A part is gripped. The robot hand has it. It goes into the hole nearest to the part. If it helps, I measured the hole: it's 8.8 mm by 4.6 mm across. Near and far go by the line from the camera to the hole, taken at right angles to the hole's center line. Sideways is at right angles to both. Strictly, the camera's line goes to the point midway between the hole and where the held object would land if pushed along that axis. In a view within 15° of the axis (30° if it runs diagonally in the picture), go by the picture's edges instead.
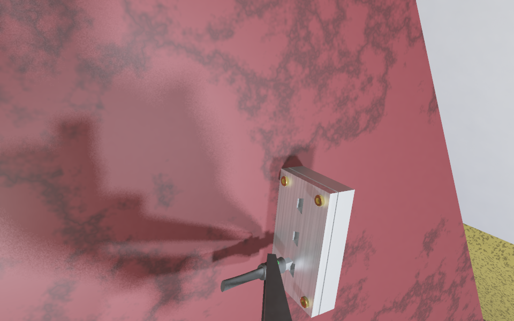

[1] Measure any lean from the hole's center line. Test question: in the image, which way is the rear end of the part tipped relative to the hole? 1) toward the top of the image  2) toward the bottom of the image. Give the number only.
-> 2
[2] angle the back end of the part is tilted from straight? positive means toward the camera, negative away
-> -2°
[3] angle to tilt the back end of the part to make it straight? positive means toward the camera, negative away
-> +2°
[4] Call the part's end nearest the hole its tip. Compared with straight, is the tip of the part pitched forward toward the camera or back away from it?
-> The tip is pitched forward toward the camera.
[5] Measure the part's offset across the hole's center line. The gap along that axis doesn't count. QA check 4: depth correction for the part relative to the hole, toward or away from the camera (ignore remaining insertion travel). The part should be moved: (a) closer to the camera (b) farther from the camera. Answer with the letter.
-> b
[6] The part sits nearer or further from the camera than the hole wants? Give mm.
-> Nearer, 2.1 mm.
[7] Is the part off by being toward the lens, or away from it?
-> Toward the lens, 2.1 mm.
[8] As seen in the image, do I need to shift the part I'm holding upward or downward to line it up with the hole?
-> downward
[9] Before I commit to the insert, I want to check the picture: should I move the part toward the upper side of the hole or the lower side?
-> Move it toward the lower side in the picture.
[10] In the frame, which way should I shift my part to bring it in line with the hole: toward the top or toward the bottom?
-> bottom
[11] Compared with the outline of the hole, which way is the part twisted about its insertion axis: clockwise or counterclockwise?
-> It's twisted clockwise.
